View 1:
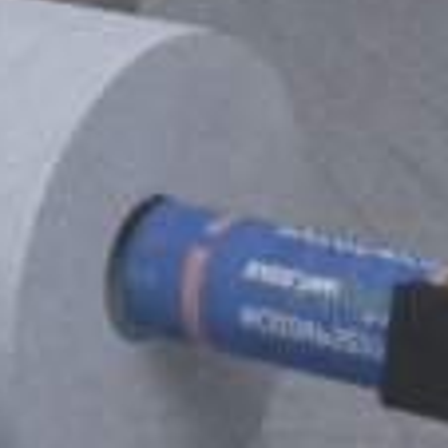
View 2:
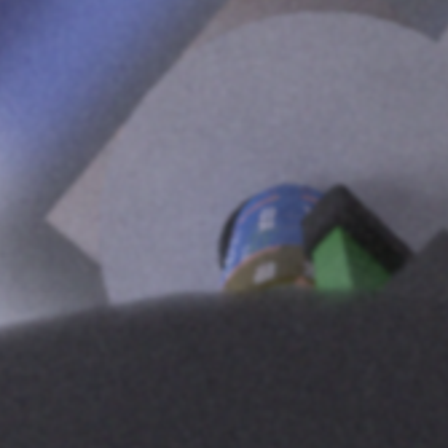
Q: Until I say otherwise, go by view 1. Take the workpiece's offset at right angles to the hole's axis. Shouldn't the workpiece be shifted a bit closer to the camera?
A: Yes

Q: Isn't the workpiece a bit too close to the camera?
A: No

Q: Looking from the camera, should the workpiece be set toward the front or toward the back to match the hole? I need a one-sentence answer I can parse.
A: It should be set toward the front.

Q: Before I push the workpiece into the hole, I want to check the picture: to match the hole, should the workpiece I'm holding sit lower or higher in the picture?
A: lower
